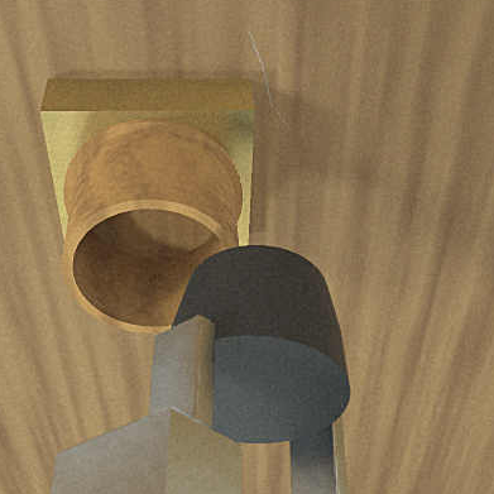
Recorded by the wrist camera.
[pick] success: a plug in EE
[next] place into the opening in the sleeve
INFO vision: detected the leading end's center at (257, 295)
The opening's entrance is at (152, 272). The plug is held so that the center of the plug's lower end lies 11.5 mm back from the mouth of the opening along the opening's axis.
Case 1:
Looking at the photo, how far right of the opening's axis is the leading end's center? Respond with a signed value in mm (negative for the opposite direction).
+21.0
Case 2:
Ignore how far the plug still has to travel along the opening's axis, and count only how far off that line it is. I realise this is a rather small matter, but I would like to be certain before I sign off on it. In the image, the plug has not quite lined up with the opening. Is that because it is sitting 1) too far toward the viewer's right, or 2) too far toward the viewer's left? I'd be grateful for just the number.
1
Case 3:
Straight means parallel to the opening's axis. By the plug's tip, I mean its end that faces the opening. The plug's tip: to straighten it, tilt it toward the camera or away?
Away, by 5°.
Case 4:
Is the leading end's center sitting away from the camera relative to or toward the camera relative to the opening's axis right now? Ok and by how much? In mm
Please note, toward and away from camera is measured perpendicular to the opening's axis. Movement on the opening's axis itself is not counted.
3.0 mm toward
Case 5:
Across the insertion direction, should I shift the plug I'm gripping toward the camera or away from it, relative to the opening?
I should shift it away from the camera.
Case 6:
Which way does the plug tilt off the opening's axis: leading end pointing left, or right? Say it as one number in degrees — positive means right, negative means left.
+6
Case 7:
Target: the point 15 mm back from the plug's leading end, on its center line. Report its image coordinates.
(255, 356)
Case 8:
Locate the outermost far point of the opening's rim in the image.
(158, 326)
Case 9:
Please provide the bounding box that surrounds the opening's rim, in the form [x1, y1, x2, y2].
[72, 209, 230, 326]
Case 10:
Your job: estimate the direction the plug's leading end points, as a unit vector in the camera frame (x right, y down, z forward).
[0.04, -0.78, 0.62]
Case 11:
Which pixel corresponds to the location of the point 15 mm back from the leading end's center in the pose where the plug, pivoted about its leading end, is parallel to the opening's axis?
(264, 352)
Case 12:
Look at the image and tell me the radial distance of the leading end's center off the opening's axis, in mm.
21.2
